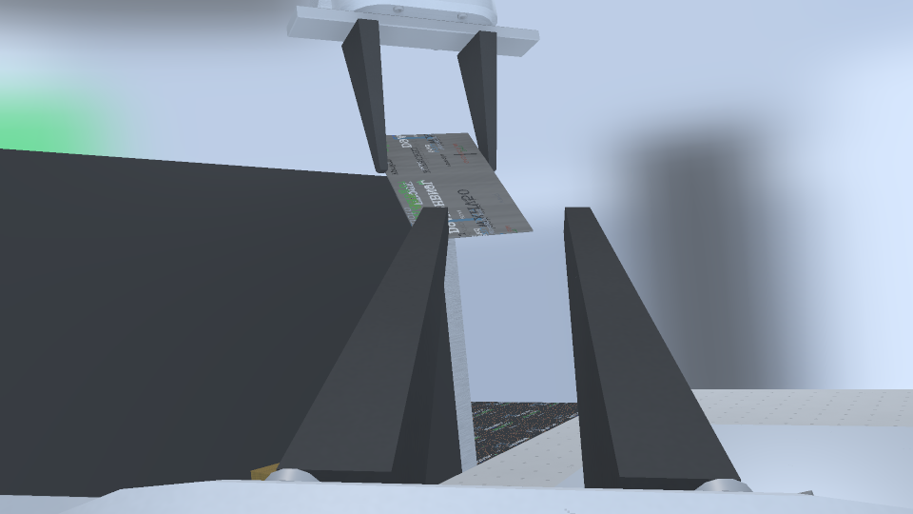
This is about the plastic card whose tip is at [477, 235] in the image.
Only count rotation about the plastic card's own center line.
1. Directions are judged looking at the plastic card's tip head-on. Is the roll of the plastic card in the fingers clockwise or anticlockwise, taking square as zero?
Anticlockwise
